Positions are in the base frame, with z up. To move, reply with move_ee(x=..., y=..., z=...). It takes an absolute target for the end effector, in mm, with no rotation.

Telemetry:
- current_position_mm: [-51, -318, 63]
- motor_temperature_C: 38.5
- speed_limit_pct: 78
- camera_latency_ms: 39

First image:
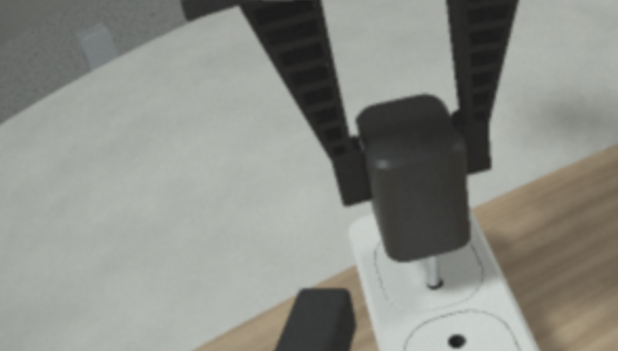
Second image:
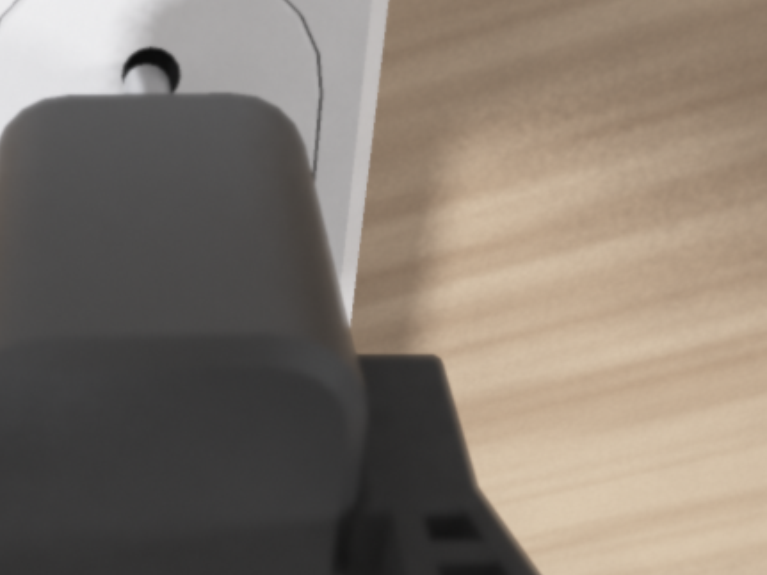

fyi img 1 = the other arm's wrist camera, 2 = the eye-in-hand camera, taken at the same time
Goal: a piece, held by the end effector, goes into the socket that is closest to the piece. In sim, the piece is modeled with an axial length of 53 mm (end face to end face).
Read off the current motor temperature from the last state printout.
38.5 C

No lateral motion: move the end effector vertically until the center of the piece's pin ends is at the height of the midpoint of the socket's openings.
move_ee(x=-51, y=-318, z=62)

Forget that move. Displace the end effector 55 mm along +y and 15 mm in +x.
move_ee(x=-36, y=-263, z=63)
